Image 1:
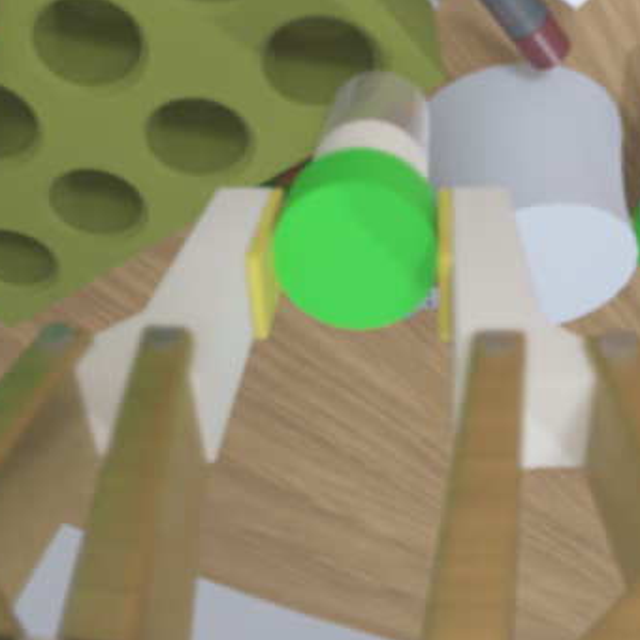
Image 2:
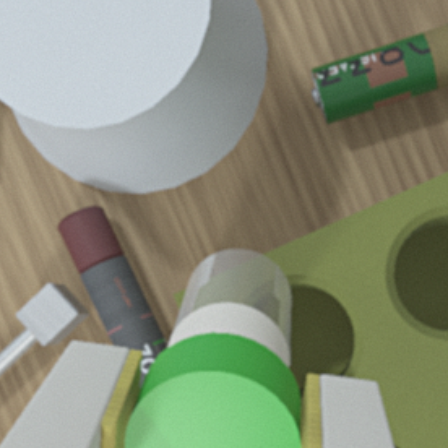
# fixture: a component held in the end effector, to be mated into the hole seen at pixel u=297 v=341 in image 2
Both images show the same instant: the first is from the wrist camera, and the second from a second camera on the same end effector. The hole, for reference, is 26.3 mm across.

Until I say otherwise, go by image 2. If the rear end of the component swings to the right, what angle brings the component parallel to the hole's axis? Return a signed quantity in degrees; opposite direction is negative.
-3
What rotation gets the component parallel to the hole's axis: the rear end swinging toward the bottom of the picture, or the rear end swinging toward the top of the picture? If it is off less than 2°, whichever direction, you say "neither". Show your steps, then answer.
Leading end at [239, 297]
50 mm back along its center line: [220, 404]
If it were straight, that would be at [202, 291]
The difference has a component of 113.6 px toward the bottom of the picture
At about 6.01 px/mm, that's 113.6 / 6.01 = 18.9 mm
Its rear end leans asin(18.9 / 50) = 22° that way, so its leading end points toward the top of the picture
Answer: Up
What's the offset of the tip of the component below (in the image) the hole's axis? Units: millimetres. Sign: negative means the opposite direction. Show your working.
Leading end at [239, 297], hole at [297, 341]
Gap along the axis ≈ 9.3 mm
Pushed straight in, it lands at [244, 298]
Its miss has a component of 43.3 px toward the top of the picture
Scale that way ≈ 4.41 px/mm
Offset = 43.3 / 4.41 = 9.8 mm
Answer: -9.8
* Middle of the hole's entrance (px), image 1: [318, 68]
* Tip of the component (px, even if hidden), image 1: [379, 116]
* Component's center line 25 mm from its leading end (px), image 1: [372, 160]
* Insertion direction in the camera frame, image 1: [-0.11, -0.74, 0.67]
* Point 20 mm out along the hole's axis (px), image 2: [291, 344]
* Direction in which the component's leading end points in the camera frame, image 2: [0.00, -0.44, 0.90]
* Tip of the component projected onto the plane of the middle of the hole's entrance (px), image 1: [377, 90]
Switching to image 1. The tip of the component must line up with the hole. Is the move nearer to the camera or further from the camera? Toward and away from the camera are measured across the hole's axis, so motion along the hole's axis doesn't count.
Nearer
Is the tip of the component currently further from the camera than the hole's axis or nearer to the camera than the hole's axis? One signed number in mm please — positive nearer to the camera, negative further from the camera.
-7.6
